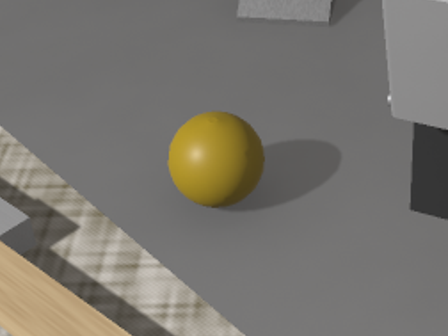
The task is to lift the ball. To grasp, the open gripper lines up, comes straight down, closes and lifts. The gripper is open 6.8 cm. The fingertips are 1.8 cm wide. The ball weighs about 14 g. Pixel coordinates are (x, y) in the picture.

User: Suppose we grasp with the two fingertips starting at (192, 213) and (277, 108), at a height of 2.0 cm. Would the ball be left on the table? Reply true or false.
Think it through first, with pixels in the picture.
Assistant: Way in: clear.
The fingers overlap it by 1.5 cm from their tips.
Width at the pads: 3.4 cm
Once gripped, the pads press on it about 15° from head-on.
Weight: about 14 g
Center of mass: (216, 159), 0.8 cm horizontally from the middle of where it's gripped
The pads can hold that.
Answer: false
